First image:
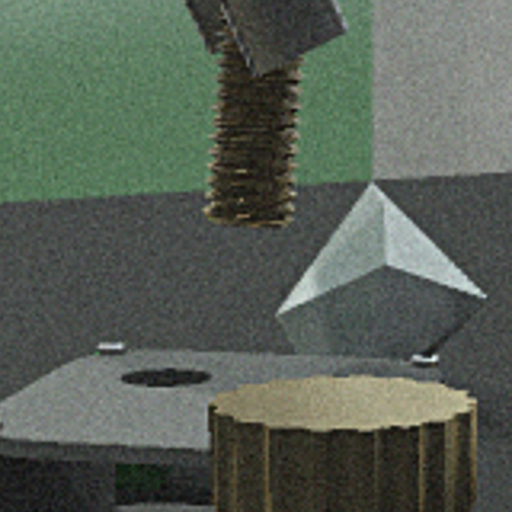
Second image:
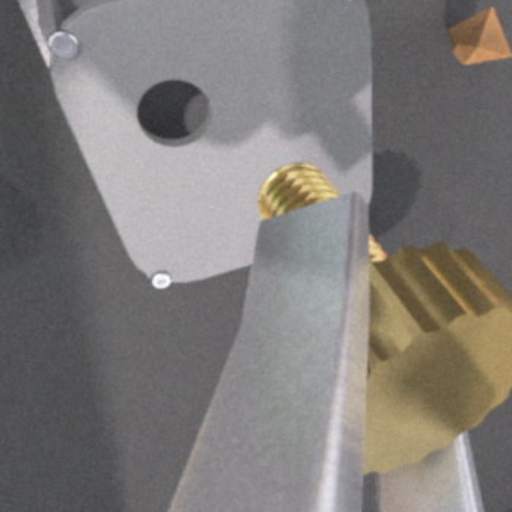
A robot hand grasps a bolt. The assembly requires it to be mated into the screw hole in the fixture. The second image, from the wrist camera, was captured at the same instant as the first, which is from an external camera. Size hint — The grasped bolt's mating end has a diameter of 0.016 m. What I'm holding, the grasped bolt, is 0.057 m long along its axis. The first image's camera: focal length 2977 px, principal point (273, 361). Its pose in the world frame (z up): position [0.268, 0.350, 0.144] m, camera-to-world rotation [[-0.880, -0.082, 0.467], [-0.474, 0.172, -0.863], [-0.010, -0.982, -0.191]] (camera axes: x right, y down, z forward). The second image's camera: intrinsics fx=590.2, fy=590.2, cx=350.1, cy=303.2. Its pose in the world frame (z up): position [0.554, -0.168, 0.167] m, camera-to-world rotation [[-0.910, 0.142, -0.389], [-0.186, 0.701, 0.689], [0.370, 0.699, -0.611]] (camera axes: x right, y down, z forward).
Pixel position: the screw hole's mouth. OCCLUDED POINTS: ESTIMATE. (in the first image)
(166, 377)

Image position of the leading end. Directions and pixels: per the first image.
(248, 221)

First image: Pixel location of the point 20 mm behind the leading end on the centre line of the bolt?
(257, 106)

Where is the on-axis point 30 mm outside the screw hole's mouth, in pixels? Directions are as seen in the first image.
(163, 210)

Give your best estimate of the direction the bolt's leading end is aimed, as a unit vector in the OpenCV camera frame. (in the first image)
[-0.08, 0.98, 0.21]

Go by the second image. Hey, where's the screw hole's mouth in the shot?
(175, 114)

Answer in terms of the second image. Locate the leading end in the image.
(290, 193)

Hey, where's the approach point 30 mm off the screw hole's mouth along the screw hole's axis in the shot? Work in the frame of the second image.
(204, 191)

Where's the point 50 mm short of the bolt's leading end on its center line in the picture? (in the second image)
(412, 366)

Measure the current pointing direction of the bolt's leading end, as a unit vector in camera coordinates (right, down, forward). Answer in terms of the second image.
[-0.45, -0.67, 0.59]

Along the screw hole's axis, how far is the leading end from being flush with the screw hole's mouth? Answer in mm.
30 mm

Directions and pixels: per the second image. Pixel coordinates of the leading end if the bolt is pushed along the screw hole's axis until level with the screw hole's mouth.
(253, 122)

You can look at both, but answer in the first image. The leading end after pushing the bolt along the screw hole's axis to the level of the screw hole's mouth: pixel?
(250, 388)

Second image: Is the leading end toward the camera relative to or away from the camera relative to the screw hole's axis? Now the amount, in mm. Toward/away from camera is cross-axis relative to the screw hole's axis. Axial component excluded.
Away, 9 mm

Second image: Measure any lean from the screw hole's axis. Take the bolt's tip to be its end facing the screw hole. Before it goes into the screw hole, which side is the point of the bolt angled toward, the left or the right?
It's angled toward the left.

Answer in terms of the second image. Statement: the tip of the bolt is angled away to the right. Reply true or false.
false

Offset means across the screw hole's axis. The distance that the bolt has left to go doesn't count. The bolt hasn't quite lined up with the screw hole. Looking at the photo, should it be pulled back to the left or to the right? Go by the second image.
It should be pulled back to the left.

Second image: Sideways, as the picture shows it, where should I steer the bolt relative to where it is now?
Further left

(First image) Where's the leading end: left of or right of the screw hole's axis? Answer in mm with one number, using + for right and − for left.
15

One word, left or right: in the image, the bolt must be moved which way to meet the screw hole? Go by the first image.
left
